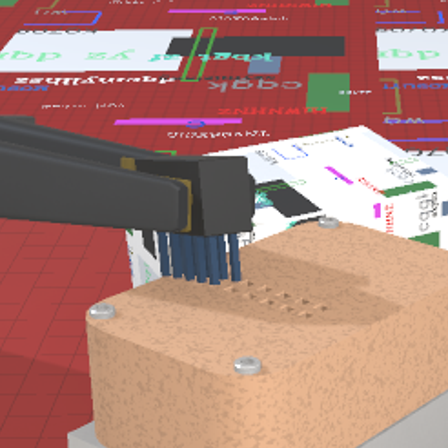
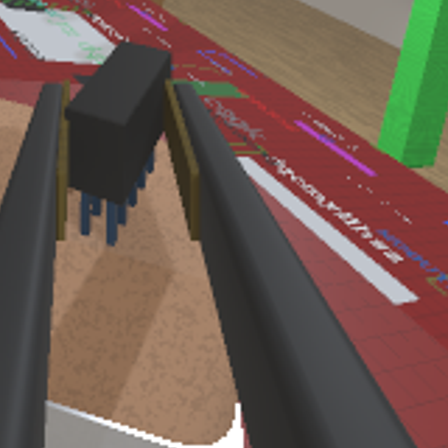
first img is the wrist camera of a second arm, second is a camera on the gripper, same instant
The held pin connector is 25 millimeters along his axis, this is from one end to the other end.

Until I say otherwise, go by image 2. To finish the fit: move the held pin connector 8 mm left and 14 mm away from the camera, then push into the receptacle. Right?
No. Tilt the held pin connector's back end 8° right and 12° away from the camera, pivoting on its leading end. Turn it 16° counterclockwise, as seen from its back end. Then make that move, and push it straight in.
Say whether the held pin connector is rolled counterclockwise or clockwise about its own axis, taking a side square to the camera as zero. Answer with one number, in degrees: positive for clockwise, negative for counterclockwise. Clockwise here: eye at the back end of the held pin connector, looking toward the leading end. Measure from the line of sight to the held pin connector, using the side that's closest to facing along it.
+21
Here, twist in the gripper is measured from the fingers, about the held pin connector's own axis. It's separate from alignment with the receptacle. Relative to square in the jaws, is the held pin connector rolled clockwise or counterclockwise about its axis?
Clockwise
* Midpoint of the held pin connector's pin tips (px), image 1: (200, 278)
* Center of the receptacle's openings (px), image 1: (276, 298)
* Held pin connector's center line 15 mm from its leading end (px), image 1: (194, 207)
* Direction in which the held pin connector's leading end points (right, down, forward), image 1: [0.04, 0.97, 0.25]
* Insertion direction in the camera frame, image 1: [-0.06, 0.88, 0.47]
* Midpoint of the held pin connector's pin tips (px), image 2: (119, 199)
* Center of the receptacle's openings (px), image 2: (86, 168)
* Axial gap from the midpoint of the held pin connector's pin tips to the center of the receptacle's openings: 3 mm
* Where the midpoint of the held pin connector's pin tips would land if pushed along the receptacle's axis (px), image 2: (116, 214)
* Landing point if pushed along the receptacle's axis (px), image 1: (200, 291)
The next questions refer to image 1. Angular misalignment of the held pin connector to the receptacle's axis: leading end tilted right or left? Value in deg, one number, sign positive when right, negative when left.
+4
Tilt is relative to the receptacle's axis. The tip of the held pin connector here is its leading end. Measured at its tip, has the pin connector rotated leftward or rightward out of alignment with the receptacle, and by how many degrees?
Rightward, 4°
